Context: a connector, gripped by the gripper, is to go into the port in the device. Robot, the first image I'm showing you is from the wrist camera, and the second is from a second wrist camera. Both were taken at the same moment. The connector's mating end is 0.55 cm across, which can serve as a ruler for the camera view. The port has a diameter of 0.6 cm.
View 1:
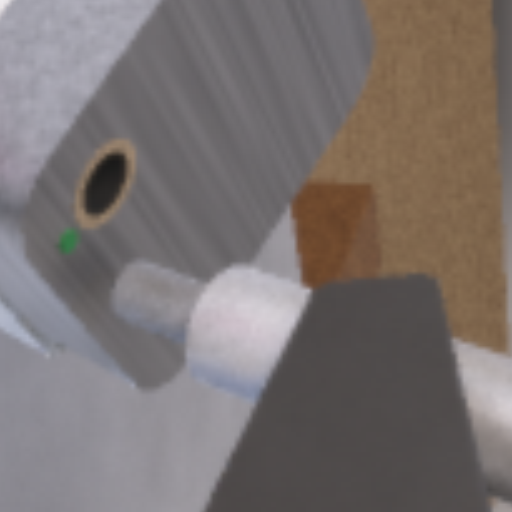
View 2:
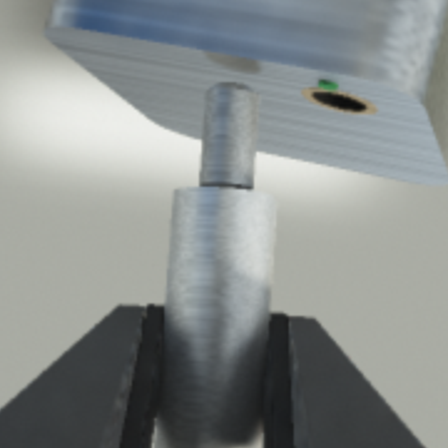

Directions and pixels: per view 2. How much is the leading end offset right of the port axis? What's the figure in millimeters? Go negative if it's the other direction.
-11

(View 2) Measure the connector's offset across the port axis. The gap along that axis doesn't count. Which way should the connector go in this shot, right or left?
It should go right.

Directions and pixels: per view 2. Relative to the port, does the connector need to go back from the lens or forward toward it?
Back from the lens, 2 mm.

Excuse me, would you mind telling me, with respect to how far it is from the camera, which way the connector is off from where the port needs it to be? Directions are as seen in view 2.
Too near the camera
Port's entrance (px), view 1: (105, 183)
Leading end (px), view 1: (126, 287)
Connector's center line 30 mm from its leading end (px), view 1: (418, 397)
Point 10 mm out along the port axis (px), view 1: (201, 231)
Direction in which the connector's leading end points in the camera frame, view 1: [-0.86, -0.27, 0.44]
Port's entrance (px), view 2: (339, 101)
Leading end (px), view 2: (233, 87)
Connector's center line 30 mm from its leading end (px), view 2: (212, 386)
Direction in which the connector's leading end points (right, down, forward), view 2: [0.07, -0.99, 0.08]
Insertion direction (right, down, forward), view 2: [0.25, -0.96, 0.09]
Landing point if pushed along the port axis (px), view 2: (237, 69)
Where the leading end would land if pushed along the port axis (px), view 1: (110, 279)

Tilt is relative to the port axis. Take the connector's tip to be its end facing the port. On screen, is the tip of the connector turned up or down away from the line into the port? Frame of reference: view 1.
down

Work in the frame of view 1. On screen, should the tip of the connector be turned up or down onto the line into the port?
up
